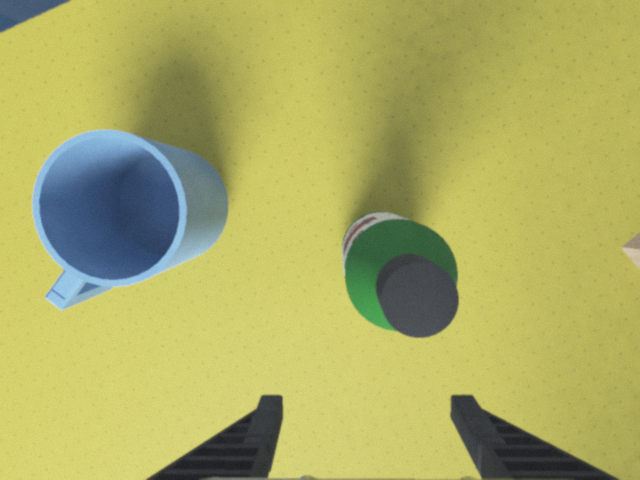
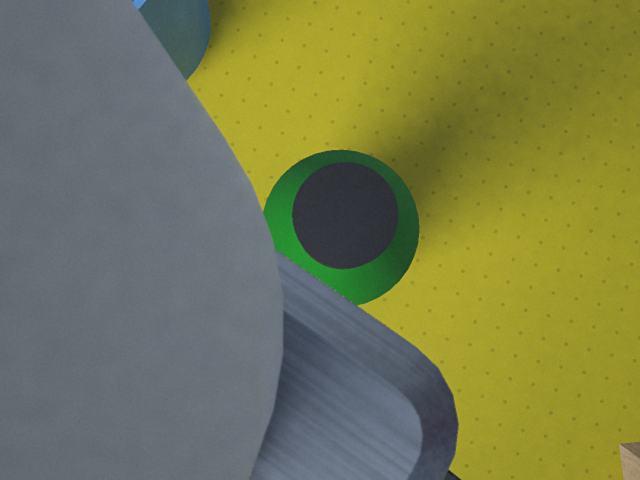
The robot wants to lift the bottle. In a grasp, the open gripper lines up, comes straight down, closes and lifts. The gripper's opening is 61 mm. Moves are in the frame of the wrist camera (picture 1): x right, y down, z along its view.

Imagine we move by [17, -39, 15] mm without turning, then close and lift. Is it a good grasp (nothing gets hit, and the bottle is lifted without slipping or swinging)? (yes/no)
yes
